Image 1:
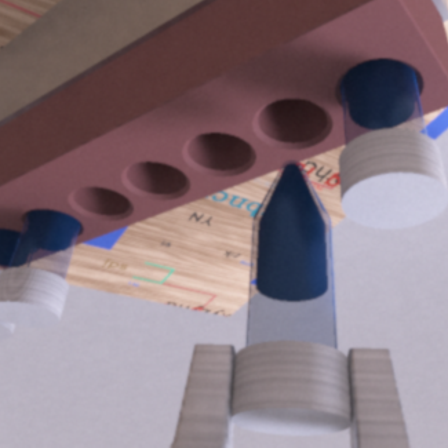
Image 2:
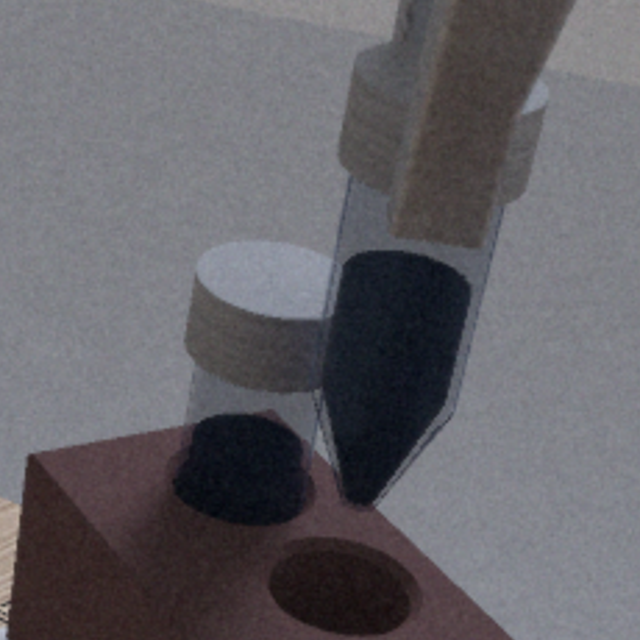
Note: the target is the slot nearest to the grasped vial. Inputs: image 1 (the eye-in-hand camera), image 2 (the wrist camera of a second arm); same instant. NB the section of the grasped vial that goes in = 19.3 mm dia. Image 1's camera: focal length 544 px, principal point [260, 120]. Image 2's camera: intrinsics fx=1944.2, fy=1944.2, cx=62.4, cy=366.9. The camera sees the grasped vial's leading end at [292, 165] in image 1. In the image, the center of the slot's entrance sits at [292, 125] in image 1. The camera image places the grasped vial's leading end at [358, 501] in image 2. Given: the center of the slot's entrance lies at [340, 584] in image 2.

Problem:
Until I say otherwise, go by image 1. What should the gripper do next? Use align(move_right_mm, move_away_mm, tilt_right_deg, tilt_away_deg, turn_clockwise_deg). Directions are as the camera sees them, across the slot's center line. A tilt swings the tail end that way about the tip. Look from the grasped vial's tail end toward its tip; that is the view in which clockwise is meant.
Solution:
align(0.1, 0.2, 0, 0, 0)
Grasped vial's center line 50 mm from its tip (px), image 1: [291, 361]
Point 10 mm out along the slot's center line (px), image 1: [292, 153]
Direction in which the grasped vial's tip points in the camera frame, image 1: [0.04, -0.76, 0.65]
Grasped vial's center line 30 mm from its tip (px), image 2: [401, 307]
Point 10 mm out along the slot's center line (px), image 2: [354, 525]
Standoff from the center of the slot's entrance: 13.9 mm
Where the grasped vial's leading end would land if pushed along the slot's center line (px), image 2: [339, 585]
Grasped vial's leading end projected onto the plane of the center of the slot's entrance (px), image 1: [292, 125]
